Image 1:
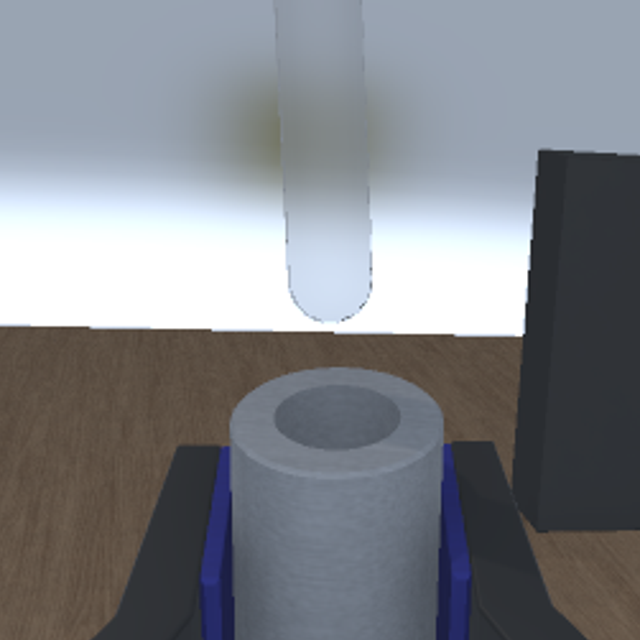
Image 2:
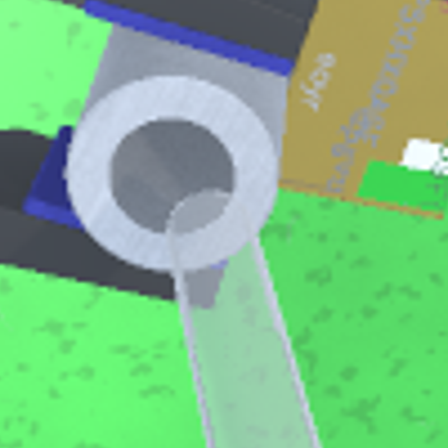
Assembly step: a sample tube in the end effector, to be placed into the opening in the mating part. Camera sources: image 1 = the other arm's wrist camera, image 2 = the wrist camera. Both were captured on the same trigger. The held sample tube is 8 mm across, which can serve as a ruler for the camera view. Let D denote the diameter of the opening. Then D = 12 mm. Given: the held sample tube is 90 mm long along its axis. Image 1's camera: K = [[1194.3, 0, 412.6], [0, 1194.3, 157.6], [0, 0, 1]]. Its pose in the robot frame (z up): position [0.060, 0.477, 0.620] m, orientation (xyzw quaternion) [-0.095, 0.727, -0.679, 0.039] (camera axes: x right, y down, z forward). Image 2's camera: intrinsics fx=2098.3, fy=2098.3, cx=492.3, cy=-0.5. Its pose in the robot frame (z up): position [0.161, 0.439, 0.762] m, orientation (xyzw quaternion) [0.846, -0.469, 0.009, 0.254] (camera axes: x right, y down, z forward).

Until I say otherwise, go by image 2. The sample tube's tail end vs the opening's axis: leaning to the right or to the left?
Right

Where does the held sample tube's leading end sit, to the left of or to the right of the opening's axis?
Right
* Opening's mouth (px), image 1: (337, 415)
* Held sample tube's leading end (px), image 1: (332, 320)
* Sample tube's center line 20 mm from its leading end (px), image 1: (323, 112)
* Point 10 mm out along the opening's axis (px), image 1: (338, 319)
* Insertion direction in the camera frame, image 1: [-0.03, 0.95, 0.30]
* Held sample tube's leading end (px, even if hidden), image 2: (206, 217)
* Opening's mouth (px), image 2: (172, 177)
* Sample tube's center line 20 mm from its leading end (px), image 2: (230, 313)
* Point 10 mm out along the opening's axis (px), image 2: (162, 219)
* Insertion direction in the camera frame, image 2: [-0.06, -0.31, 0.95]
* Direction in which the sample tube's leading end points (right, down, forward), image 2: [-0.23, -0.31, 0.93]
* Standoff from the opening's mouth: 8.1 mm
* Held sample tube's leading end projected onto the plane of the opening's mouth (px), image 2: (212, 183)
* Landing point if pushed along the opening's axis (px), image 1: (331, 395)

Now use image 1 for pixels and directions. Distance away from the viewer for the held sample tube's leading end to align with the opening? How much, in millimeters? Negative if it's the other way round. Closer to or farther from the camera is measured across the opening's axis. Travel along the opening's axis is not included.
-3.8
